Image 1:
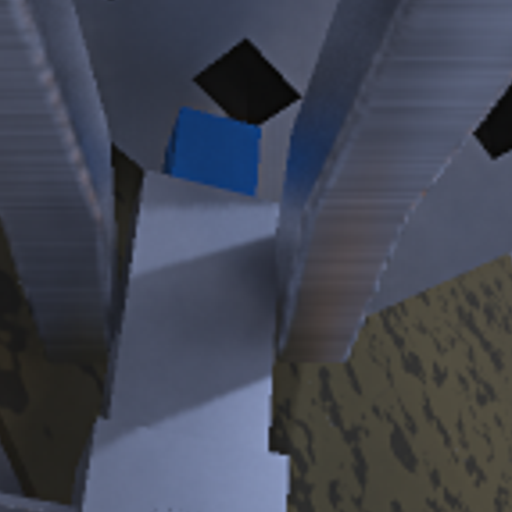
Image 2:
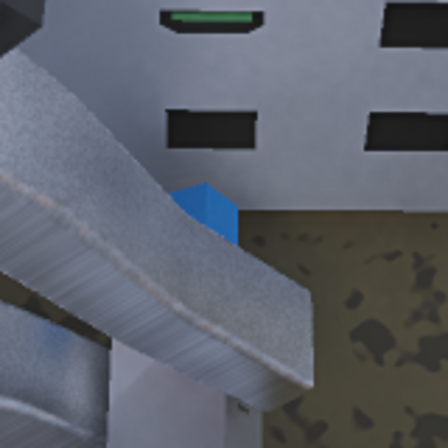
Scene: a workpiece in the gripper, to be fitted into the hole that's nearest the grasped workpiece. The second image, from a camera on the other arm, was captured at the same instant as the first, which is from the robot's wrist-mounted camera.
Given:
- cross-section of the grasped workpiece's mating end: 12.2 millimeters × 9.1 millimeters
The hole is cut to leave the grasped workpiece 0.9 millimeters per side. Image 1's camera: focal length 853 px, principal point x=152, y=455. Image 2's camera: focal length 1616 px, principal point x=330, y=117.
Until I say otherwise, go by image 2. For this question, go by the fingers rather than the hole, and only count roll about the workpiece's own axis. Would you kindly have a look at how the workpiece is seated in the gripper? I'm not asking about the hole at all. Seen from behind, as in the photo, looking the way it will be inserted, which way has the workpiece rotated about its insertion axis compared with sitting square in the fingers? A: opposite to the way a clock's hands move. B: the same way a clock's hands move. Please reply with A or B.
B
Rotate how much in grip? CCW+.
+14°
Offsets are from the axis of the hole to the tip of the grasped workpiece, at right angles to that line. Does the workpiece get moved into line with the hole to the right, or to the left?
right
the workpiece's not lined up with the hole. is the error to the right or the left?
to the left
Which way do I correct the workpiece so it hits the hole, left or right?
right
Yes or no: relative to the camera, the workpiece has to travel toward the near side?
Yes
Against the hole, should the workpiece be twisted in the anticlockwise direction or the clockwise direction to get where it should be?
clockwise
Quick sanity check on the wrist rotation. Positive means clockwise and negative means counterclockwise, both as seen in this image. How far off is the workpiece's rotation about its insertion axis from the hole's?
-33°
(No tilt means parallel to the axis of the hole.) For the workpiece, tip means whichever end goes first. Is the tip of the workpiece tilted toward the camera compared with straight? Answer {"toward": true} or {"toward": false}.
{"toward": true}
